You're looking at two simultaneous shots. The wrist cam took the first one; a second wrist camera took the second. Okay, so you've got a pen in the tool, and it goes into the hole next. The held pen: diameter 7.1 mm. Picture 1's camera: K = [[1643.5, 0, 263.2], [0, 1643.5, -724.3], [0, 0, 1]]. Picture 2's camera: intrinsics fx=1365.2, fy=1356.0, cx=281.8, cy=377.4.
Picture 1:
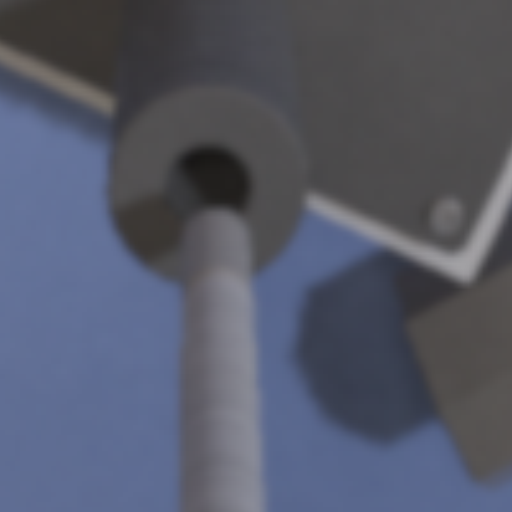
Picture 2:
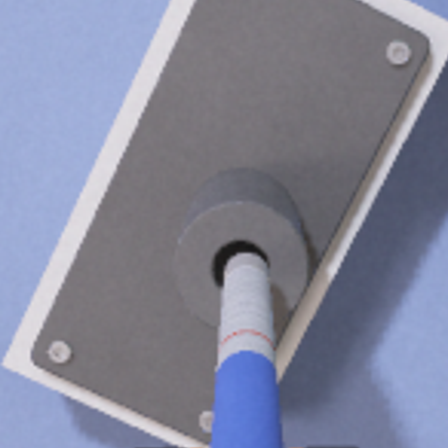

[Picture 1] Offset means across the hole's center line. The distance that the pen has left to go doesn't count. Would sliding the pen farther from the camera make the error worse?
Yes

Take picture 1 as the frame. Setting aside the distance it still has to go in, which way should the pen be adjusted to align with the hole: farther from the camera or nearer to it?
Nearer

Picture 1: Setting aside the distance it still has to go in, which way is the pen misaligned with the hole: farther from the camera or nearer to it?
Farther

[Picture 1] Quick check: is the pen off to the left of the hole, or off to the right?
It's off to the right.

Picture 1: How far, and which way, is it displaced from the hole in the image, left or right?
1 mm right

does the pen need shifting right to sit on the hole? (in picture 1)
no
